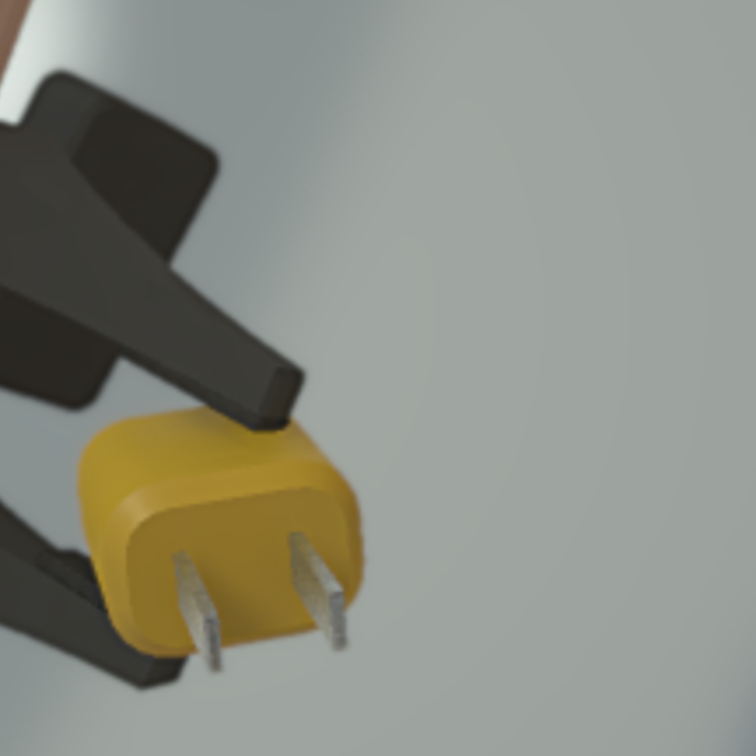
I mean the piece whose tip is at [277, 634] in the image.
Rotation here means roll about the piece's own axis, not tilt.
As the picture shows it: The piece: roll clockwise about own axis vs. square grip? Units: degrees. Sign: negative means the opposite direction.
-28
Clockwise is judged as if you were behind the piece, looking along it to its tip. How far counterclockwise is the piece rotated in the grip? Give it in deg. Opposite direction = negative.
-28
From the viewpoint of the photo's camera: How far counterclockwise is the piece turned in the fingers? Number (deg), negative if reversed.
28
